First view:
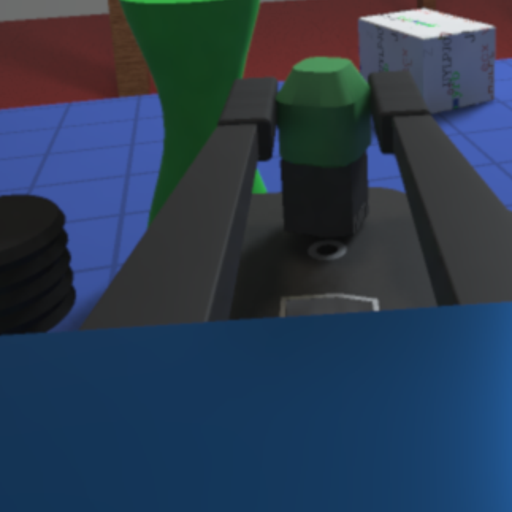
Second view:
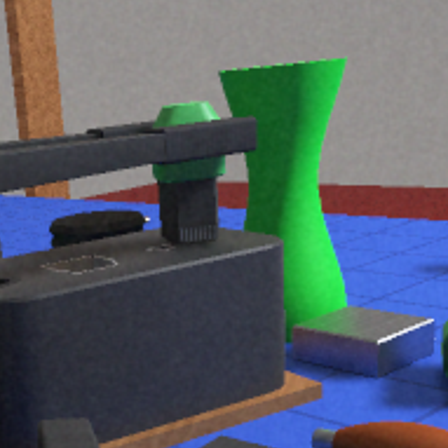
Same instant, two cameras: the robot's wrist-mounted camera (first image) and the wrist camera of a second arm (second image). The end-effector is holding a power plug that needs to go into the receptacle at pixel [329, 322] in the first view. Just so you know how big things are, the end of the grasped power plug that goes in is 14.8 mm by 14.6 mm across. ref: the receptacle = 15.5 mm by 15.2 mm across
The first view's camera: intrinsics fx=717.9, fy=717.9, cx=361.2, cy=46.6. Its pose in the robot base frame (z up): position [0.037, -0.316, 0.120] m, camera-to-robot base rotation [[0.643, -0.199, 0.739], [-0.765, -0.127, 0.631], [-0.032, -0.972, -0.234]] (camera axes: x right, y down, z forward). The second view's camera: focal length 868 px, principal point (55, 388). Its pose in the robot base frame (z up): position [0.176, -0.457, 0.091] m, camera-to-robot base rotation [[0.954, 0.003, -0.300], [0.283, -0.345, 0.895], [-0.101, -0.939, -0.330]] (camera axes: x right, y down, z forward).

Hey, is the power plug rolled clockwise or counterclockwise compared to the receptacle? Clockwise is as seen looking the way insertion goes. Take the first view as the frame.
Clockwise
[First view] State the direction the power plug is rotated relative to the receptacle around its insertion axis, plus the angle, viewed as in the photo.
clockwise, 22.9°
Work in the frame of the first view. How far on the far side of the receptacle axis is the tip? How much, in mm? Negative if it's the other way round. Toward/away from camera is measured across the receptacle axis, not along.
34
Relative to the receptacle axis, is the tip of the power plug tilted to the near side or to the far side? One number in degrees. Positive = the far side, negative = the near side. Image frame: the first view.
0.3
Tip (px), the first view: (329, 220)
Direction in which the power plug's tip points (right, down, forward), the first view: [0.03, 0.97, 0.24]
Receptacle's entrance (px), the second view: (82, 264)
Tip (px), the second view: (192, 237)
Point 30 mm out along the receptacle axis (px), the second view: (71, 146)
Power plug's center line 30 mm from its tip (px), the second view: (186, 124)
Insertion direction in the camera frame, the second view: [0.10, 0.94, 0.33]
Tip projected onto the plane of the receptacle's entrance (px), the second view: (192, 242)
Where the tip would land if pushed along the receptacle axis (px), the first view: (329, 226)
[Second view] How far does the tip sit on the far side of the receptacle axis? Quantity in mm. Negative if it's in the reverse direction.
18
